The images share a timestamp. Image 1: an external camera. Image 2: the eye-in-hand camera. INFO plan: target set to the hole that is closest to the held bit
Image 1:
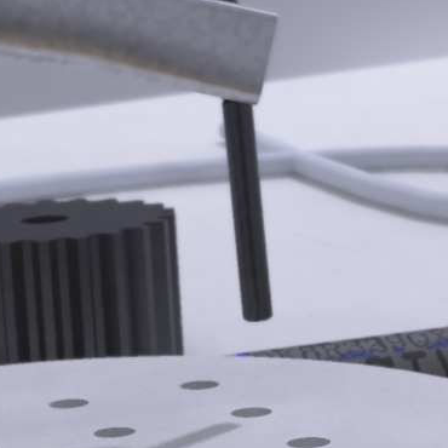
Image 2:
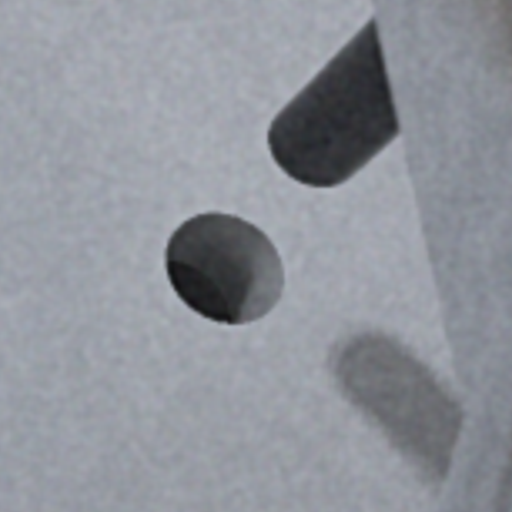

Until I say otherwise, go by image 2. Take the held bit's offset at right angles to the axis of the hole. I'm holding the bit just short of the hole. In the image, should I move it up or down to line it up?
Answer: down

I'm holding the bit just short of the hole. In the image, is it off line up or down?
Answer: up

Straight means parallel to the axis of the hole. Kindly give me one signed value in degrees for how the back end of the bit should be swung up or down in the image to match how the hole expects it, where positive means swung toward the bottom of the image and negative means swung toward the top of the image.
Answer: -2°

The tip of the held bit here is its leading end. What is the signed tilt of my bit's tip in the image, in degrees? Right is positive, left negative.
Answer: 2°
